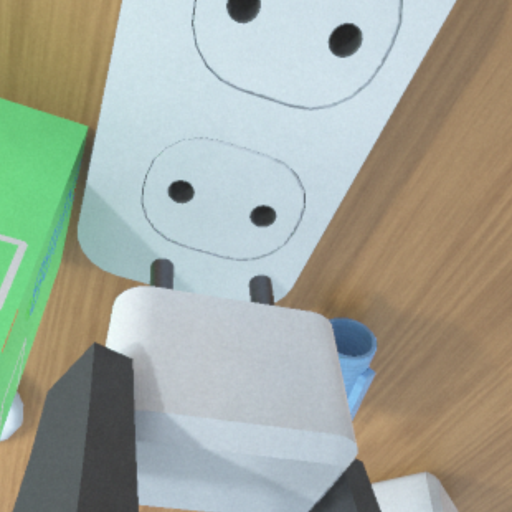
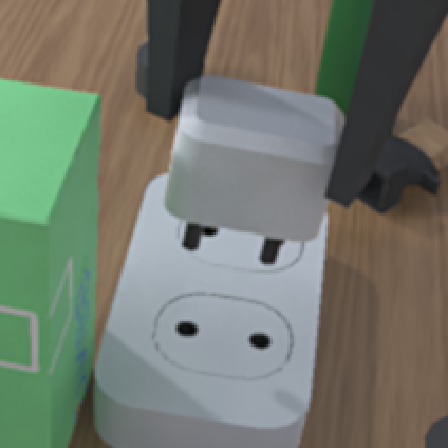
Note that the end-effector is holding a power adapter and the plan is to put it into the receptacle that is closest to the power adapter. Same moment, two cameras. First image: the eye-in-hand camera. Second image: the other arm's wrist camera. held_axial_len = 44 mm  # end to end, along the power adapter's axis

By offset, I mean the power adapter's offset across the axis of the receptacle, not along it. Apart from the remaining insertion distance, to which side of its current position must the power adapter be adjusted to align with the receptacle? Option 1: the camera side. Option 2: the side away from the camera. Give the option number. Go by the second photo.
1

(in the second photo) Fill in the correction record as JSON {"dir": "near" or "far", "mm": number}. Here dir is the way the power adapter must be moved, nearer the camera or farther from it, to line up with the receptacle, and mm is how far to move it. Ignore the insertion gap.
{"dir": "near", "mm": 2}

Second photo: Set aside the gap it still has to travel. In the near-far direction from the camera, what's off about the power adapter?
It's too far from the camera.

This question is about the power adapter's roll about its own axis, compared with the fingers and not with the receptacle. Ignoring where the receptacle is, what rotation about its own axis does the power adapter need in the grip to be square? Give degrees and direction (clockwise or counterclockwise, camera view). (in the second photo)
23.7° clockwise

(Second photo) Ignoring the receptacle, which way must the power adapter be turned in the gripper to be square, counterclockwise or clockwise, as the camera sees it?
It must be turned clockwise in the gripper.

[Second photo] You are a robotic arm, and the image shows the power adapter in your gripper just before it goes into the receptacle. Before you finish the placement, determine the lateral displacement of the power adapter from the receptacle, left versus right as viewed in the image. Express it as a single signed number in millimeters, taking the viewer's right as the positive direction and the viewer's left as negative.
-1 mm

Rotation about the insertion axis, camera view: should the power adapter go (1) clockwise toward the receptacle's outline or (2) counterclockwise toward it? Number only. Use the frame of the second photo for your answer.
1

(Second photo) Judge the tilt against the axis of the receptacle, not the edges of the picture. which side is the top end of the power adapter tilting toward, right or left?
right

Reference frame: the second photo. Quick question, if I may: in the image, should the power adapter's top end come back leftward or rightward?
It should come back 5.4° leftward.
